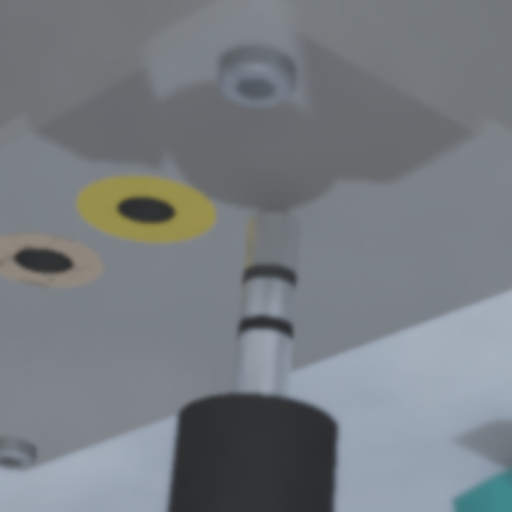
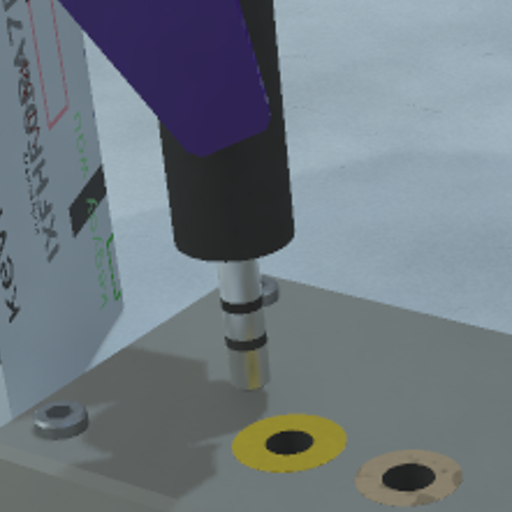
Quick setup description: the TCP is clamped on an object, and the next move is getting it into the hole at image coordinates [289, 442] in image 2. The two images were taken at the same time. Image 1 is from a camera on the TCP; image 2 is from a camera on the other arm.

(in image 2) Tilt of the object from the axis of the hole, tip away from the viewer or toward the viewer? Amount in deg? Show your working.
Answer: Tip at [251, 384]
20 mm back along its center line: [226, 168]
If it were straight, that would be at [226, 168]
The difference has a component of 0.1 px toward the viewer
At about 4.74 px/mm, that's 0.1 / 4.74 = 0.0 mm
Its back end leans asin(0.0 / 20) = 0° that way
Answer: 0°
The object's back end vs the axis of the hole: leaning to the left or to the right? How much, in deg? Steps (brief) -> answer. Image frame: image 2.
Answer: Tip at [251, 384]
20 mm back along its center line: [226, 168]
If it were straight, that would be at [226, 168]
The difference has a component of 0.1 px to the right
At about 12.45 px/mm, that's 0.1 / 12.45 = 0.0 mm
Its back end leans asin(0.0 / 20) = 0° that way
Answer: 0°
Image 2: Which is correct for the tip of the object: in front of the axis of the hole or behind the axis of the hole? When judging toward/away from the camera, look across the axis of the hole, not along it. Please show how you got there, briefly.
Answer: Image 2: tip at [251, 384], hole at [289, 442]
Image 1: tip at [274, 217], hole at [146, 209]
Let g be the gap along the axis, d the offset away from image 2's camera, and s the offset to the right in image 2
s ≈ -2.7 mm
In image 2 it looks 5.3 mm out along the axis: 0.87 g + 0.5 d = 5.3
In image 1 it looks 8.5 mm across the axis (right is positive): 1.0 d + 0.07 s = 8.5
Solving: g = 1.1 mm, d = 8.7 mm
Answer: behind
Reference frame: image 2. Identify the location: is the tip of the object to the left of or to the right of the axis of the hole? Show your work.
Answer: Tip at [251, 384], hole at [289, 442]
Gap along the axis ≈ 1.1 mm
Pushed straight in, it lands at [252, 396]
Its miss has a component of 31.5 px to the left
Scale that way ≈ 11.82 px/mm
Offset = 31.5 / 11.82 = 2.7 mm
Answer: left
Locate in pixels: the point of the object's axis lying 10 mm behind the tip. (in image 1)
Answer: [263, 361]
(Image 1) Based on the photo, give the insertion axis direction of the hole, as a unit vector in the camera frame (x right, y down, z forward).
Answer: [0.05, -0.78, 0.63]
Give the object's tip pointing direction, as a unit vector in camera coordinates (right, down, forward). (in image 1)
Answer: [0.05, -0.78, 0.63]
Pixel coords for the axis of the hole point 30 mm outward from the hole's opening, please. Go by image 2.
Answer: [254, 97]
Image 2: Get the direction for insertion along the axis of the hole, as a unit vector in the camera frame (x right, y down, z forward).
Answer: [0.04, 0.83, 0.56]
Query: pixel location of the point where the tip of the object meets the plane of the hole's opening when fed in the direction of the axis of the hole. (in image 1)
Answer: [275, 202]
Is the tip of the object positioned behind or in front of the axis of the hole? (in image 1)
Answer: in front
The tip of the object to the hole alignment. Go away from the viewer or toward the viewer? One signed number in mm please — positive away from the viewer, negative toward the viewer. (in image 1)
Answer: 2.9
